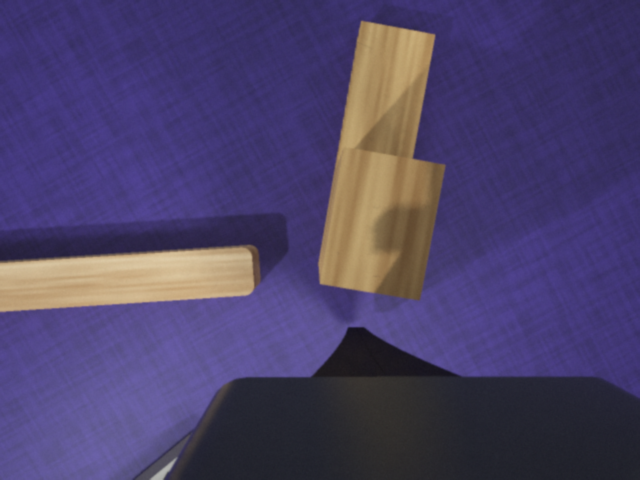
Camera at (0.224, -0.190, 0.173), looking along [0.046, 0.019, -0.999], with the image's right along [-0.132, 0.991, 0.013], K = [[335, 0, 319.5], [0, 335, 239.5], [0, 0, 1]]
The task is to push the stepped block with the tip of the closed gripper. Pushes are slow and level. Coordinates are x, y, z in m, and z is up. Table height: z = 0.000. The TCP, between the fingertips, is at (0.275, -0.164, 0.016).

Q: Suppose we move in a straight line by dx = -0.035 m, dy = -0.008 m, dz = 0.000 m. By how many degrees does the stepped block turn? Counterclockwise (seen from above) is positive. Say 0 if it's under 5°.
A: 0
